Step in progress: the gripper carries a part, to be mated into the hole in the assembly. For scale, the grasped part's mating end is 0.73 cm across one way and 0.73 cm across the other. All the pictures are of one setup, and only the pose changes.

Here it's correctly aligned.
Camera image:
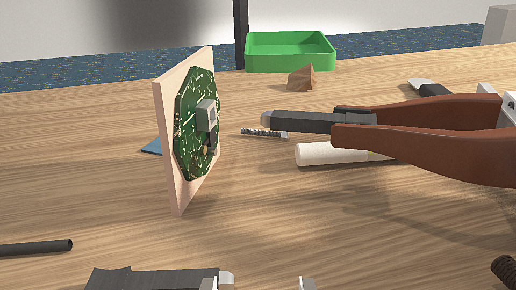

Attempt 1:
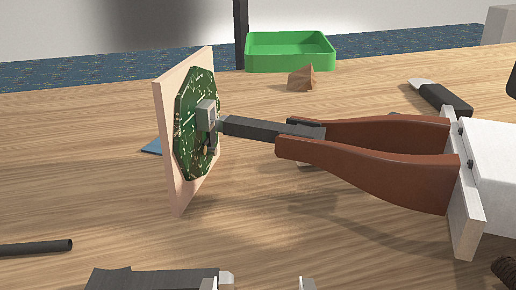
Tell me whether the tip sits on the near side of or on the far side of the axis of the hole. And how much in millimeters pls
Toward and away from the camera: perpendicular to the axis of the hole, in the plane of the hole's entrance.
1.7 mm to the far side

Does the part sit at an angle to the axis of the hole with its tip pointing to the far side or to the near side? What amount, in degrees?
4° to the far side
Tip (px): (216, 122)

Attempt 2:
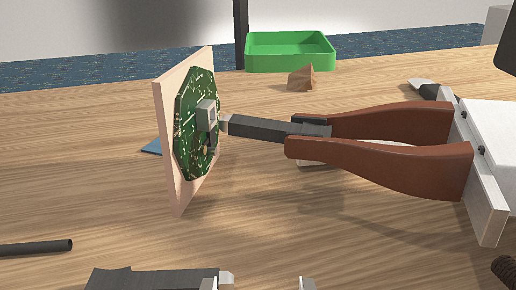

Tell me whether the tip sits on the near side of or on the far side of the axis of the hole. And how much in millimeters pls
3.5 mm to the near side

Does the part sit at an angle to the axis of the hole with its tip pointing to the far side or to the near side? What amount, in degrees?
2° to the near side
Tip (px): (219, 122)

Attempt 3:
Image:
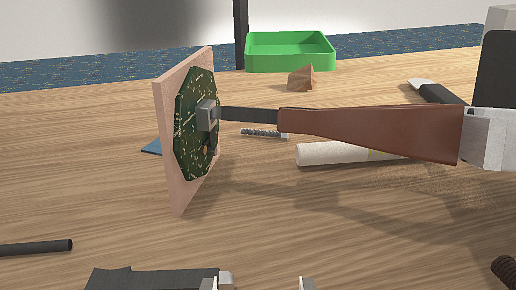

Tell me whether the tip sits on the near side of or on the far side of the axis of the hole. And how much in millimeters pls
0.9 mm to the near side

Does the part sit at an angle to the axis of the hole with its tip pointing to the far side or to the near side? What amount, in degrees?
1° to the near side
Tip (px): (213, 111)

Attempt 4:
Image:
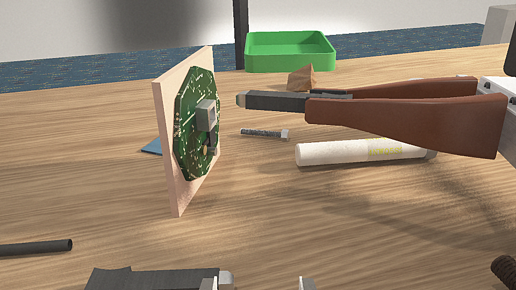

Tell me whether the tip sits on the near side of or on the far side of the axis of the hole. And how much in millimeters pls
4.3 mm to the near side

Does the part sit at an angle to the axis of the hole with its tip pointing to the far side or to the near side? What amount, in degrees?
1° to the far side
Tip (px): (237, 98)

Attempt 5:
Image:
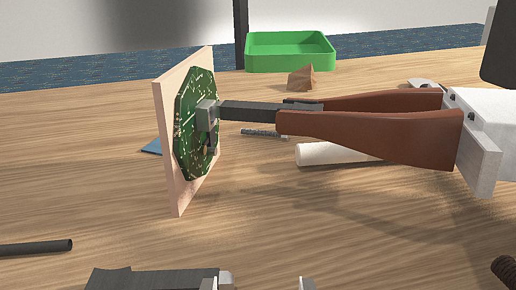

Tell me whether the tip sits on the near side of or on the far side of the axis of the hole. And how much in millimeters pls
1.8 mm to the near side

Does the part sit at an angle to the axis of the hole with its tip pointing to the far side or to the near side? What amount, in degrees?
0°
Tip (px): (212, 109)

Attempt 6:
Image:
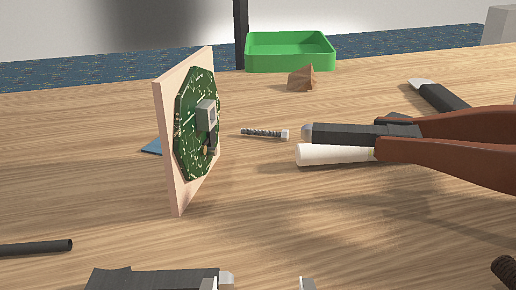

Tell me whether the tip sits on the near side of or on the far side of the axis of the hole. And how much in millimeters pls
2.9 mm to the far side

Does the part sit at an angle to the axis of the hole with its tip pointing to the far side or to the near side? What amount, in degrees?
0°
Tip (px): (301, 132)

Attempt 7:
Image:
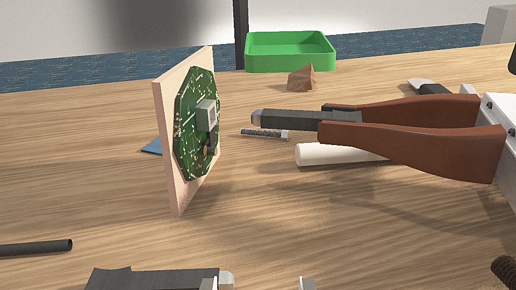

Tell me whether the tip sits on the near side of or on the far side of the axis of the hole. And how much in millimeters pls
7.1 mm to the far side

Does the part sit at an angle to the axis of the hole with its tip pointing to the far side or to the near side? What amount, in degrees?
2° to the near side
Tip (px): (251, 117)
